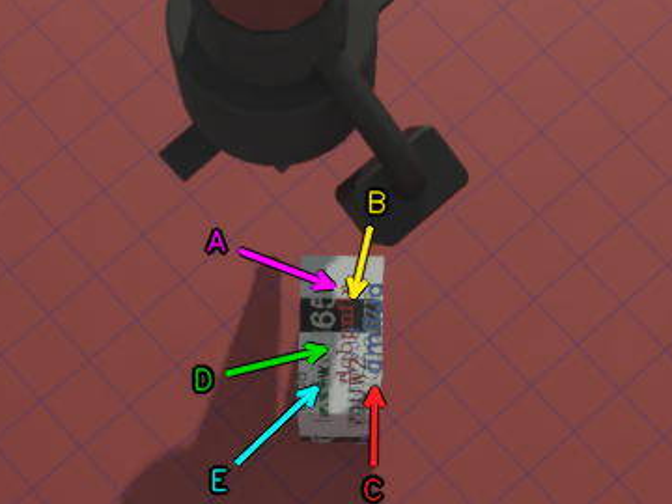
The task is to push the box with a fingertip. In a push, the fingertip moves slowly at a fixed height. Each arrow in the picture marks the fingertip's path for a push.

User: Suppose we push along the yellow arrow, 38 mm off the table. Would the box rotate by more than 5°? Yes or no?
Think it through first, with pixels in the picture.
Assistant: The push goes from (369, 228) to (353, 295).
In the picture, it goes mostly down.
The center of mass is at (340, 352).
The push's line passes through the center of mass.
Pushing down, through the center of mass, slides it with almost no turn.
Answer: No
